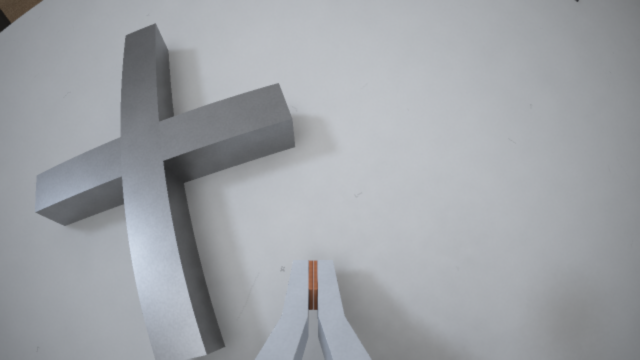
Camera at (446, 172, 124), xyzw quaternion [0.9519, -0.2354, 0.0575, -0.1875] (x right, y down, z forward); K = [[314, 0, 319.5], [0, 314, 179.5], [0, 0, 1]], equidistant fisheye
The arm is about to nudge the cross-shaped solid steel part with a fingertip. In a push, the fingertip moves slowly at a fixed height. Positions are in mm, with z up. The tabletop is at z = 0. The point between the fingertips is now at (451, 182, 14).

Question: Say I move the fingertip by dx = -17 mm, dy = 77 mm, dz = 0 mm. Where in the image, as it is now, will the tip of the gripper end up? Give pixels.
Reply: (196, 125)

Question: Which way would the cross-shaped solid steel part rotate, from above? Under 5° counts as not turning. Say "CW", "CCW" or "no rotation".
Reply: CCW

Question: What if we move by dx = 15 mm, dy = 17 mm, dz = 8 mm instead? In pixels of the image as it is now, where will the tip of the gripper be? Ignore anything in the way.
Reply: (328, 203)
